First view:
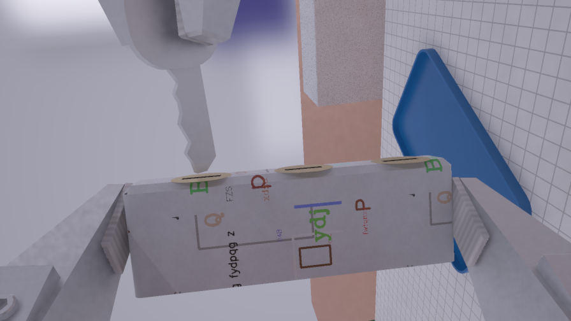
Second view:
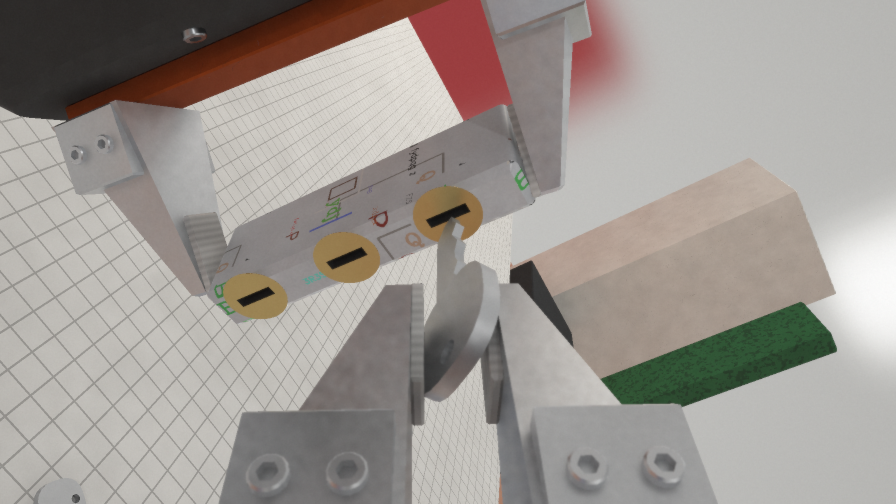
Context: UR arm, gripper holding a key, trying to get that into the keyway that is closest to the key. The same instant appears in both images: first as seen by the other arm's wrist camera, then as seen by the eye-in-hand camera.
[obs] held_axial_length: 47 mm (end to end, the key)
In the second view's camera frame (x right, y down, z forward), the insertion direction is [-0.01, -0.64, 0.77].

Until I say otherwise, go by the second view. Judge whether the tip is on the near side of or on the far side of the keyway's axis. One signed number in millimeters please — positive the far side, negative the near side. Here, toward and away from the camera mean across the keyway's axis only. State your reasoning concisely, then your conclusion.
The second view: tip at x=452, y=223, keyway at x=448, y=215
The first view: tip at x=200, y=171, keyway at x=201, y=177
Let g be the gap along the axis, d the offset away from the second view's camera, and s the offset to the right in the second view
s ≈ 0.8 mm
In the second view it looks 1.6 mm out along the axis: 0.59 g + 0.81 d = 1.6
In the first view it looks 1.4 mm out along the axis: 0.99 g + 0.11 d + 0.07 s = 1.4
Solving: g = 1.2 mm, d = 1.1 mm
=> 1.1
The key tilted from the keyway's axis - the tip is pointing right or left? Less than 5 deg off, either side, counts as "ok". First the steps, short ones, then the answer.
Tip at x=452, y=223
30 mm back along its center line: x=454, y=307
If it were straight, that would be at x=453, y=327
The difference has a component of 0.6 px right
At about 5.86 px/mm, that's 0.6 / 5.86 = 0.1 mm
Its back end leans asin(0.1 / 30) = 0° that way
=> ok
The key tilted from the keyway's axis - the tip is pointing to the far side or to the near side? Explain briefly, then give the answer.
If it were straight, the key would be seen about 37° from end-on
It's seen about 28° from end-on
Its back end leans 37 - 28 = 9° to the near side, so its tip points to the far side
=> Far side
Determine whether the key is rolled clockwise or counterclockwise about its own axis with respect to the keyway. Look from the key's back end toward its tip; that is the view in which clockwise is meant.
Counterclockwise
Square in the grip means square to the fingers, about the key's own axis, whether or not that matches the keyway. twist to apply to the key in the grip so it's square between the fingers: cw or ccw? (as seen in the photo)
ccw
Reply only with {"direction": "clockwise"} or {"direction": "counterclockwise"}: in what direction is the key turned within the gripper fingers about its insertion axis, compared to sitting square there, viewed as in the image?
{"direction": "clockwise"}
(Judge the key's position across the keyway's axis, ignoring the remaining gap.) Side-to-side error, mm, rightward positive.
0.8 mm
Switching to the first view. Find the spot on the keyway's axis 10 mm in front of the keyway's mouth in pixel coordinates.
x=197, y=136
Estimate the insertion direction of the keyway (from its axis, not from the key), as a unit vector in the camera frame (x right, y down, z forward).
[0.07, 0.99, 0.10]
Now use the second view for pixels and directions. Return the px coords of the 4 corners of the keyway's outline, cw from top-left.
x=425, y=219, x=465, y=202, x=470, y=211, x=431, y=228
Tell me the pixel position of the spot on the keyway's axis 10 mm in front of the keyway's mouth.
x=448, y=245
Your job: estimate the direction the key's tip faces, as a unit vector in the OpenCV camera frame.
[-0.01, -0.51, 0.86]
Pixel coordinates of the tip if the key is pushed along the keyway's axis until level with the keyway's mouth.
x=452, y=219
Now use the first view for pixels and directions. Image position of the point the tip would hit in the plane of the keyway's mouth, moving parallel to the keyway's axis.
x=201, y=176
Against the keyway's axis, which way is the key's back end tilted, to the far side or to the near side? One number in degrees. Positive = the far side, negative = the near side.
-7
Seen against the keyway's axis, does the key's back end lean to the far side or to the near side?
Near side
